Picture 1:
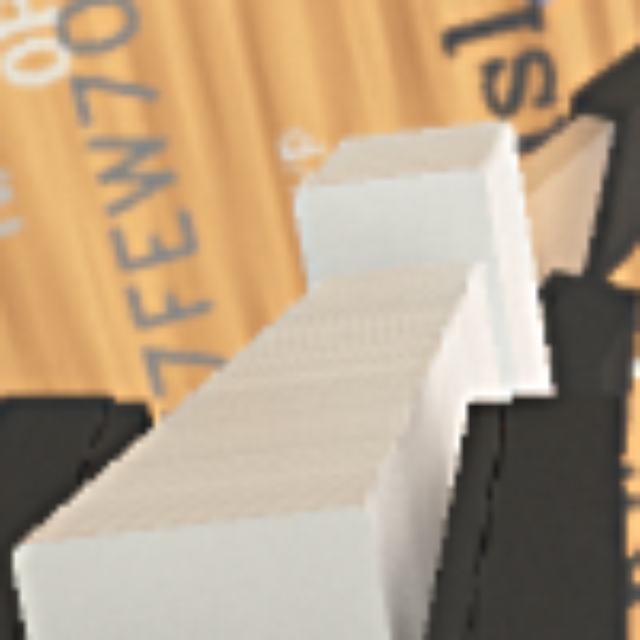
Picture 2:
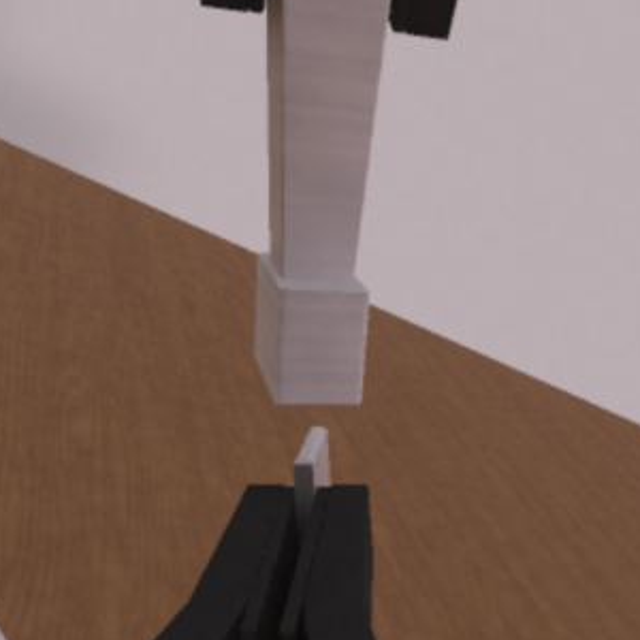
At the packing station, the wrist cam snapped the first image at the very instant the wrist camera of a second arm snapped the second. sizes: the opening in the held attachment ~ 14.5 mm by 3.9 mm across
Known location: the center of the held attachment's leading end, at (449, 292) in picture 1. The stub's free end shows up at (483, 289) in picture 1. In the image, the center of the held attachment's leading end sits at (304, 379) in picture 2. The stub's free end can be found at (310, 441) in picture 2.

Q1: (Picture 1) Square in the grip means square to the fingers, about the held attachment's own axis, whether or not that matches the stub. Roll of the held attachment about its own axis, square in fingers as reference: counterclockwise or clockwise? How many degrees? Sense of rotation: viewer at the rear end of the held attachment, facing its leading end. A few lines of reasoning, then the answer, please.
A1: Across its leading end, its midline runs from (362, 302) to (536, 281)
Square in the fingers, that would run from (361, 291) to (537, 292)
So it's rolled about 7° counterclockwise
Answer: Counterclockwise, 7 degrees
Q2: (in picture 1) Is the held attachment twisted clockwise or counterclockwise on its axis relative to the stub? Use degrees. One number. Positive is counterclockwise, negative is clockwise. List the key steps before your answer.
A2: Across its leading end, its midline runs from (362, 302) to (536, 281)
Matched to the stub, that would run from (363, 273) to (535, 311)
So it's rolled about 20° counterclockwise
Answer: 20
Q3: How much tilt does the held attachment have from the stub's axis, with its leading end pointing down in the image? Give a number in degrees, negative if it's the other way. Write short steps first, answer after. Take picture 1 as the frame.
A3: Leading end at (449, 292)
50 mm back along its center line: (319, 541)
If it were straight, that would be at (201, 514)
The difference has a component of 24.6 px down in the image
At about 19.24 px/mm, that's 24.6 / 19.24 = 1.3 mm
Its rear end leans asin(1.3 / 50) = 1° that way, so its leading end points up in the image
Answer: -1
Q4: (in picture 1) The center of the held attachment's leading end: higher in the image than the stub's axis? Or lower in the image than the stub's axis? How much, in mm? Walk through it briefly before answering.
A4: Leading end at (449, 292), stub at (483, 289)
Gap along the axis ≈ 9.1 mm
Pushed straight on, it lands at (481, 263)
Its miss has a component of 25.6 px up in the image
Scale that way ≈ 13.85 px/mm
Offset = 25.6 / 13.85 = 1.8 mm
Answer: Higher, 1.8 mm
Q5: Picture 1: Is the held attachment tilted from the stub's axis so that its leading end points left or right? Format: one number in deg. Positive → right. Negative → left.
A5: -7
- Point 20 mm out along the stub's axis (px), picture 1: (409, 358)
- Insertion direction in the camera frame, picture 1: [0.13, -0.22, 0.97]
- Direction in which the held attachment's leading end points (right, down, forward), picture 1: [0.01, -0.25, 0.97]
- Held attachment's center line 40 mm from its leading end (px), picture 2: (320, 87)
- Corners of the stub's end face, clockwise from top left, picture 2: (312, 427), (321, 427), (308, 457), (298, 457)
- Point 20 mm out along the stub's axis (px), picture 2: (300, 308)
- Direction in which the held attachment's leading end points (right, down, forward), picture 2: [-0.12, 0.93, 0.36]
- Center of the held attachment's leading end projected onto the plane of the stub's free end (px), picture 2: (308, 437)
